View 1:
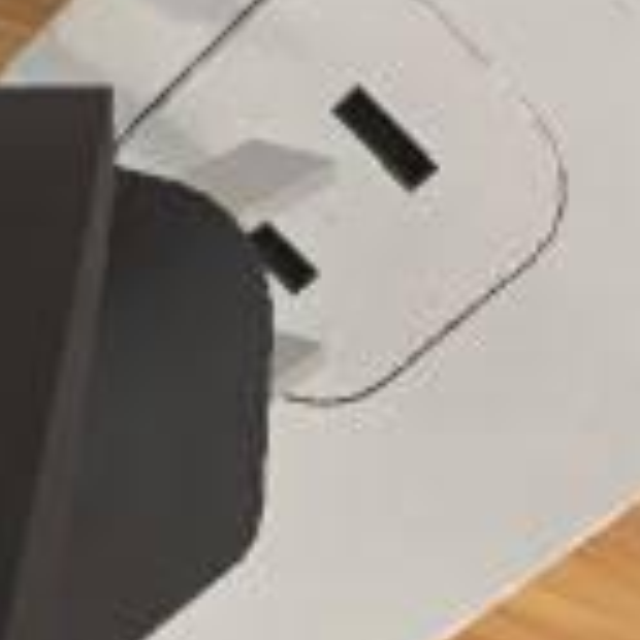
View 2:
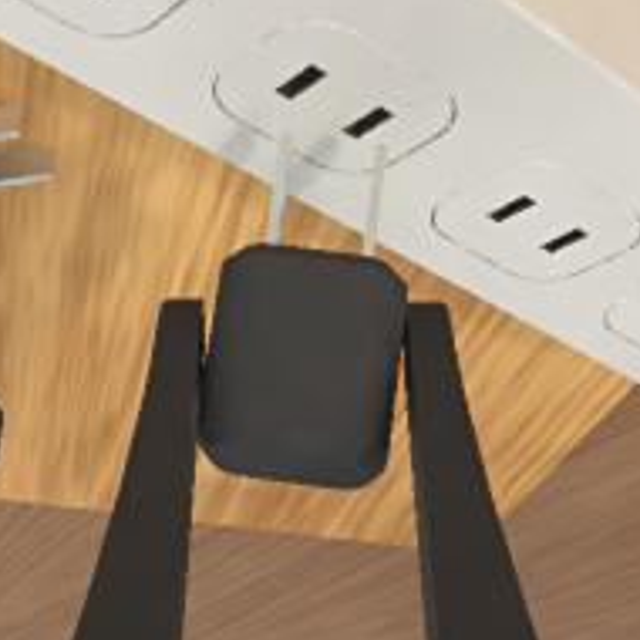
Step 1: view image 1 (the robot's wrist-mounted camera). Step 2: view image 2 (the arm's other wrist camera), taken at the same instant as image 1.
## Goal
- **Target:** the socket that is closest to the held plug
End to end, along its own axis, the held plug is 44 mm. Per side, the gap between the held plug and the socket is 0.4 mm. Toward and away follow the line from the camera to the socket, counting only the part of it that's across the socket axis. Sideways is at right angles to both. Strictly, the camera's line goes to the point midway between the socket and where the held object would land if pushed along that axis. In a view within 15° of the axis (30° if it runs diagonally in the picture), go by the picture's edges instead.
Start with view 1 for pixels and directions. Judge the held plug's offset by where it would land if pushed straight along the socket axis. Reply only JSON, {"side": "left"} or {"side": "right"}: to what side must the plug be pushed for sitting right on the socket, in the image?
{"side": "left"}
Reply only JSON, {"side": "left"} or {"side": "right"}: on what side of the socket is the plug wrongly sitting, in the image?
{"side": "right"}
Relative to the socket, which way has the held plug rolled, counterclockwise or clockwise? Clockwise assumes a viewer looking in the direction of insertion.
counterclockwise
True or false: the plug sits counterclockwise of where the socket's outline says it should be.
True.
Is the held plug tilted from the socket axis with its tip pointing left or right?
right
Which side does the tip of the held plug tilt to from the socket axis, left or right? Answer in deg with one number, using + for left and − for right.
-12
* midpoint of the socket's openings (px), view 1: (324, 193)
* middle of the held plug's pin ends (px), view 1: (291, 250)
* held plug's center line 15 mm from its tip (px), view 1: (161, 329)
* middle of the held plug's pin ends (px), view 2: (334, 148)
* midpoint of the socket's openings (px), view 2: (335, 103)
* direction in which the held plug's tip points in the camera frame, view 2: [0.13, -0.93, 0.34]
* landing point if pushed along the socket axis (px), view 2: (335, 99)
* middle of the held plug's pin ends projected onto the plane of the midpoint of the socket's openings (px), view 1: (335, 196)
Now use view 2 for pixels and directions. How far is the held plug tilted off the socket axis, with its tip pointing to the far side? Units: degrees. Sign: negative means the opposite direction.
-10
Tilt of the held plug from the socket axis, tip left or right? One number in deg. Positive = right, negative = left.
+6
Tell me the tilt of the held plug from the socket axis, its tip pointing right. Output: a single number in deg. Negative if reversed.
+6
